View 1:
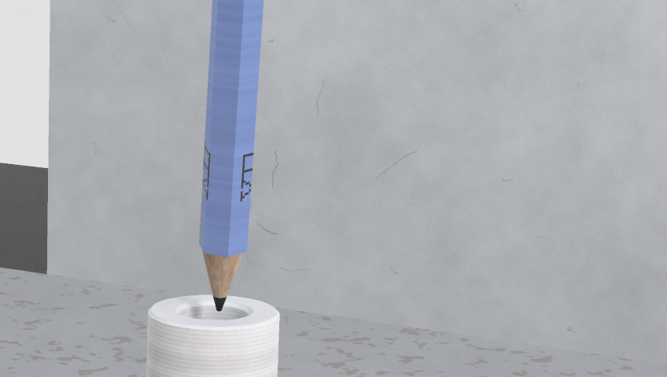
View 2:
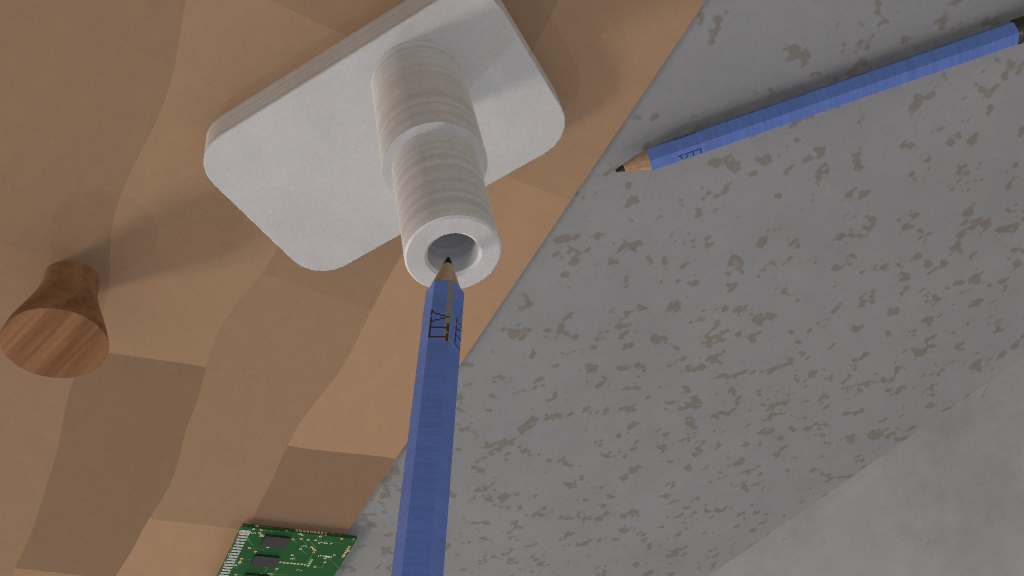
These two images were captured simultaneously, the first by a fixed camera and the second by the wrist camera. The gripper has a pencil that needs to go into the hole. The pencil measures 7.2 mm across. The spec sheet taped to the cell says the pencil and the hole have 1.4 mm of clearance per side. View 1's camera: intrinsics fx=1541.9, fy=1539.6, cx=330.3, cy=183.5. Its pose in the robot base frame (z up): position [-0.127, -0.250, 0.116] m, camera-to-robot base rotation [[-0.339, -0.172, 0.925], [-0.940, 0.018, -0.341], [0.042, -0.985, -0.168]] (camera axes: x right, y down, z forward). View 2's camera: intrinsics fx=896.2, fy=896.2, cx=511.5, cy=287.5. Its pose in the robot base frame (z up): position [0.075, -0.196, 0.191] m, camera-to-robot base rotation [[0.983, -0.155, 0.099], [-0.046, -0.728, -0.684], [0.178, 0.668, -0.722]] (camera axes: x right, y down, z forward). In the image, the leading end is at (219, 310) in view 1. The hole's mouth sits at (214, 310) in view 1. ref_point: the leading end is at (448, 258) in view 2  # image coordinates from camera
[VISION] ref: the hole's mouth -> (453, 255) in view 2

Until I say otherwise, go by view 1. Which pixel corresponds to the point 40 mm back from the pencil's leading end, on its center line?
(235, 41)
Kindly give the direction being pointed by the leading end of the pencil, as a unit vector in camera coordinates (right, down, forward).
[-0.08, 0.93, 0.35]
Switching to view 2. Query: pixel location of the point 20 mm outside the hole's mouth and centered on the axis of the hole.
(468, 327)
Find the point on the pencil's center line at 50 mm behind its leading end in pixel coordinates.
(427, 469)
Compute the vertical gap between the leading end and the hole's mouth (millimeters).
0 mm
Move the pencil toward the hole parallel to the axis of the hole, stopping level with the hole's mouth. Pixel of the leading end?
(448, 257)
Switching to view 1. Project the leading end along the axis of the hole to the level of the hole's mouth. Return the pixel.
(218, 311)
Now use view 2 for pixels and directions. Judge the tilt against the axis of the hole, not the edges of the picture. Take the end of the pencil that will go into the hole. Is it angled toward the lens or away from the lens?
Away from the lens
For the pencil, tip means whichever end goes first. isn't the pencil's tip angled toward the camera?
no
